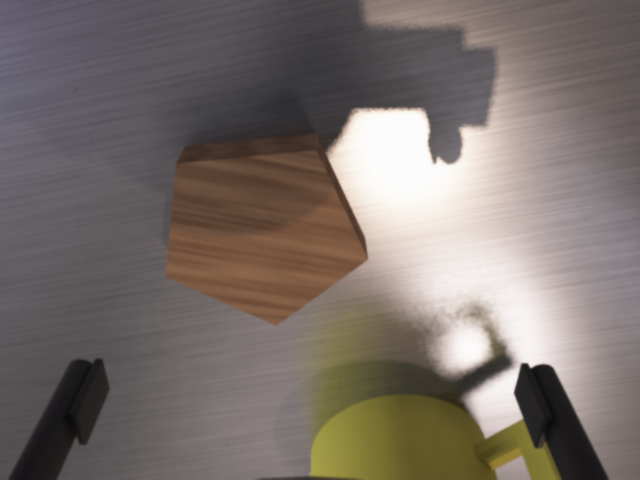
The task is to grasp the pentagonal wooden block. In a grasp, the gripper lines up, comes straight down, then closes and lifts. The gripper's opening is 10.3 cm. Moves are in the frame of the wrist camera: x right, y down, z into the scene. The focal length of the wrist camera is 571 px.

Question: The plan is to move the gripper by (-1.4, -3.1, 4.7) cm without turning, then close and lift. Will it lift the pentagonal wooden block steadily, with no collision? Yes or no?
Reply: No
